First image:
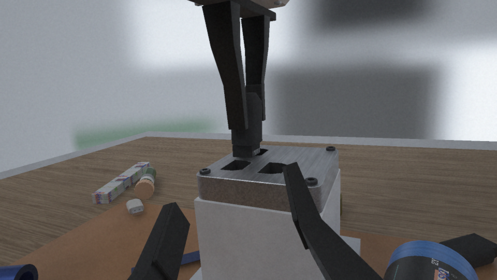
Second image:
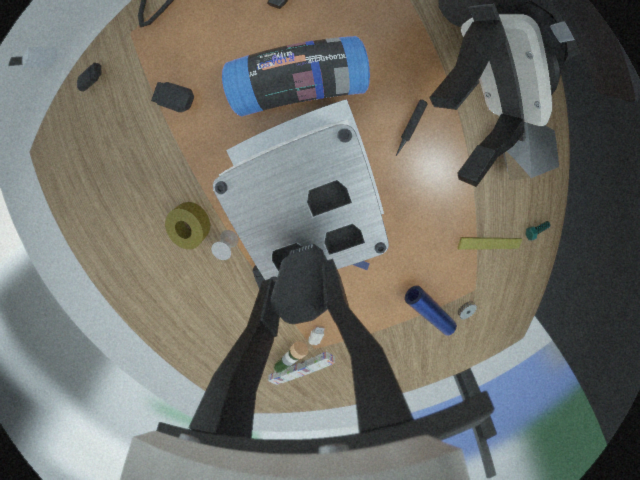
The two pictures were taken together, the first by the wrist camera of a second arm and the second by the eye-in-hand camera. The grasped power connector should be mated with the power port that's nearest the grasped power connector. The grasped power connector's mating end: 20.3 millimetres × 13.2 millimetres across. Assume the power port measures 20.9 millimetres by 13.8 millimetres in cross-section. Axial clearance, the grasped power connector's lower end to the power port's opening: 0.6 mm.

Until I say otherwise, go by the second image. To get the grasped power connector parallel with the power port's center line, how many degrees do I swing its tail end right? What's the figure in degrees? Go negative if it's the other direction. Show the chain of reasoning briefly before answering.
Tip at (306, 256)
30 mm back along its center line: (301, 293)
If it were straight, that would be at (304, 293)
The difference has a component of 3.3 px left
At about 2.24 px/mm, that's 3.3 / 2.24 = 1.5 mm
Its tail end leans asin(1.5 / 30) = 3° that way, so its tip points right
=> 3
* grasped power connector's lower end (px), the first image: (247, 154)
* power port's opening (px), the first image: (256, 152)
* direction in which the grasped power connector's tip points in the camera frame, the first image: [0.03, 0.98, 0.18]
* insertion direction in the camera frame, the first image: [0.06, 0.98, 0.21]
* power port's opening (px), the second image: (289, 256)
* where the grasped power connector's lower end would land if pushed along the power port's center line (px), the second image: (306, 256)
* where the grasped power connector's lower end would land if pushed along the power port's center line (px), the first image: (247, 155)
